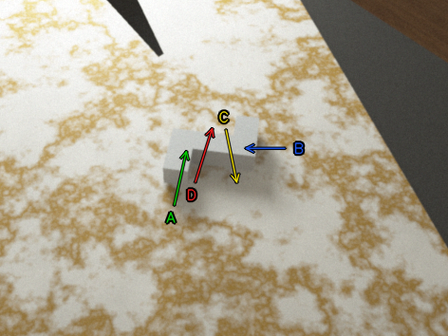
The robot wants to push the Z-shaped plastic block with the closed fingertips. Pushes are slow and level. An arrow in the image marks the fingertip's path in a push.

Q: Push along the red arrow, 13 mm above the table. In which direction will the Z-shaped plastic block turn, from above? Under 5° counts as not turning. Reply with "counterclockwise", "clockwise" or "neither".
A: clockwise
